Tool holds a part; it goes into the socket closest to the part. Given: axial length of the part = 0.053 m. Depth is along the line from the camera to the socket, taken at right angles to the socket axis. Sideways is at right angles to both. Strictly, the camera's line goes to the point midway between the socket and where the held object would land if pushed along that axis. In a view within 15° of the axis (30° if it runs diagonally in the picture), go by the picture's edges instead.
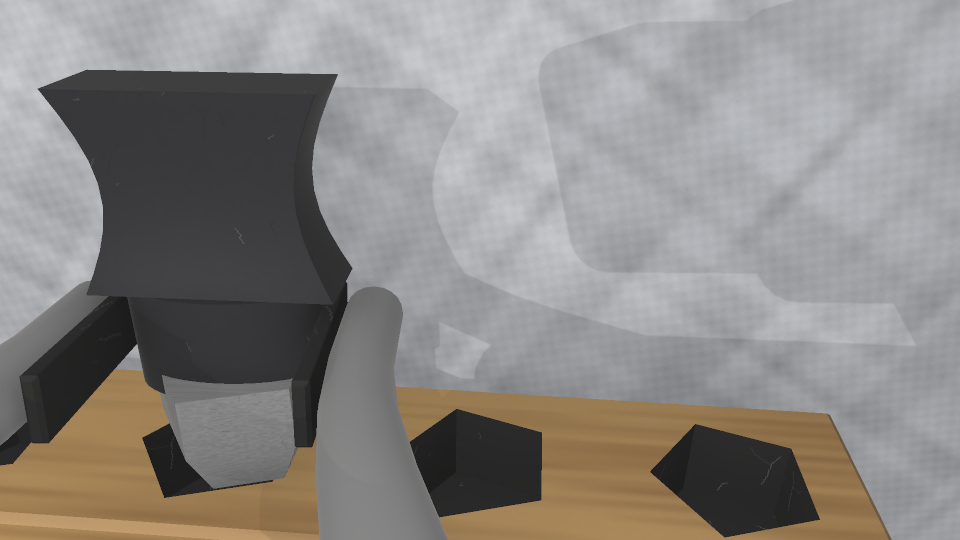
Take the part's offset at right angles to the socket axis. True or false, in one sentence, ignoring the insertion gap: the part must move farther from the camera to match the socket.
True, it must move farther from the camera.

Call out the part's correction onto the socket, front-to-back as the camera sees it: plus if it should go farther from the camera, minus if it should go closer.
+4 mm

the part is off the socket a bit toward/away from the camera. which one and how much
toward, 4 mm

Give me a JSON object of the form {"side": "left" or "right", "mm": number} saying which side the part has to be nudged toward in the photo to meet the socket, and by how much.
{"side": "left", "mm": 4}

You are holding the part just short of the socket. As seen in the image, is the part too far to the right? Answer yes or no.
Yes

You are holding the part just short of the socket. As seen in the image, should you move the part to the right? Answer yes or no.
No

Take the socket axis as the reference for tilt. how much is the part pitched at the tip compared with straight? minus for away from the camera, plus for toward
+3°

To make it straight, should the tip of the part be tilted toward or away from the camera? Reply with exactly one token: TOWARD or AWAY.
AWAY

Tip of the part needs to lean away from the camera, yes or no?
Yes
